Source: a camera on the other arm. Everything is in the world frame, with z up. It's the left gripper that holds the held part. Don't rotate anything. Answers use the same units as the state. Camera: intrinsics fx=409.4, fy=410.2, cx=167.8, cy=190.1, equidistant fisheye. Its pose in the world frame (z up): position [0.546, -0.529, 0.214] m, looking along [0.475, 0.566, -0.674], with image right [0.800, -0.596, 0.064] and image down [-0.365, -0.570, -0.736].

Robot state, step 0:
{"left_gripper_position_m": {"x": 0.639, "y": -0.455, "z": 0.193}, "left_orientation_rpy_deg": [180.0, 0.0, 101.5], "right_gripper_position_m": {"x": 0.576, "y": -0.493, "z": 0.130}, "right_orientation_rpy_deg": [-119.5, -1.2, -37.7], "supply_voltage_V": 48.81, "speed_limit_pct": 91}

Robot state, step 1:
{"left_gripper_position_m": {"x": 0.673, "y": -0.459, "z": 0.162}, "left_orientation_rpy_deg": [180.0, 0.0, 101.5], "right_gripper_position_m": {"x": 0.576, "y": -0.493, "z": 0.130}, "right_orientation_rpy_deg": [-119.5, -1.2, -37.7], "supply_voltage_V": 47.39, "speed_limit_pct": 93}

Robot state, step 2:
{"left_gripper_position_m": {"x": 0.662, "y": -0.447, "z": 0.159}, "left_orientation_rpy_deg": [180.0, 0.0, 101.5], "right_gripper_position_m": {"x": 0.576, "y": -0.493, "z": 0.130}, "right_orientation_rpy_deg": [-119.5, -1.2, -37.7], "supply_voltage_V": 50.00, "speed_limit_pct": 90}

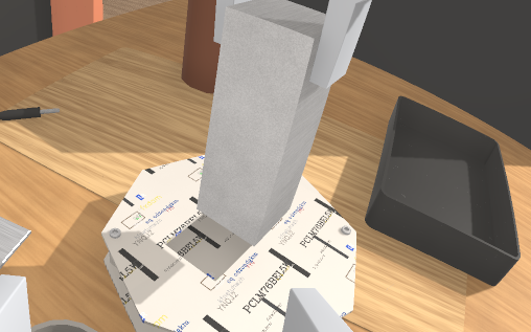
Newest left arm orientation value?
[180.0, 0.0, 101.5]
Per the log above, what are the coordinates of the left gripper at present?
{"x": 0.662, "y": -0.447, "z": 0.159}
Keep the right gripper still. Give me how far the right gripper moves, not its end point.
{"x": 0.000, "y": 0.000, "z": 0.000}
